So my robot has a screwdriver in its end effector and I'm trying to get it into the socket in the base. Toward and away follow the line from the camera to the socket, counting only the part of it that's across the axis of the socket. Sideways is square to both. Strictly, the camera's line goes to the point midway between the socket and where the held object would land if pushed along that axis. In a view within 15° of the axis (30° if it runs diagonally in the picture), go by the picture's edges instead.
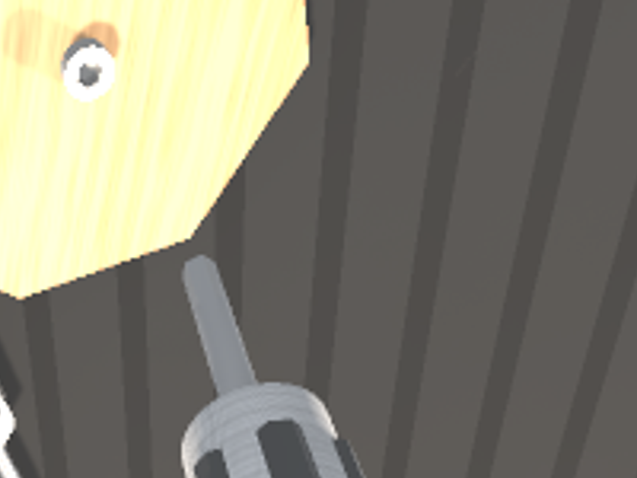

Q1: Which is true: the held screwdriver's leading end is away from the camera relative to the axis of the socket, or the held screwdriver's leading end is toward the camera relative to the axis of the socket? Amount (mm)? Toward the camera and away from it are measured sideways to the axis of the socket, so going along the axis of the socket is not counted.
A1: Toward, 0.2 mm
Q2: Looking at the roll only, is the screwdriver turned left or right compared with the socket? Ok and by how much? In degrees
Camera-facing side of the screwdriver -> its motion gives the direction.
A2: Unclear from this view: probably between 7° left and 27° right. I'd look again from closer, or from another side.
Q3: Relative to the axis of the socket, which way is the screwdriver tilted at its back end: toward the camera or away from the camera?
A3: Away
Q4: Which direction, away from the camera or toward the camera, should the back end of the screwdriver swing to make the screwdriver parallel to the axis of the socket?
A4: Toward
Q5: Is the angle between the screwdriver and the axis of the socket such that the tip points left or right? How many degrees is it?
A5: Right, 5°
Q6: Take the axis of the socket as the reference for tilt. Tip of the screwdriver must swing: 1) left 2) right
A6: 1
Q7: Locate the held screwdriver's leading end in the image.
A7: (198, 268)
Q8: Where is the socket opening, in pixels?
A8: (89, 74)
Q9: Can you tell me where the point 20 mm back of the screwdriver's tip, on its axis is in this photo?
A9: (227, 358)
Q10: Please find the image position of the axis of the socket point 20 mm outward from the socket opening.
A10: (108, 108)
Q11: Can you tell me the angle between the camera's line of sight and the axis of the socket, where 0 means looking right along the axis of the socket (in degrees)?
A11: 19°
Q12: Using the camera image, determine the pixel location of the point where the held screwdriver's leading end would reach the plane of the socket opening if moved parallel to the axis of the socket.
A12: (89, 72)
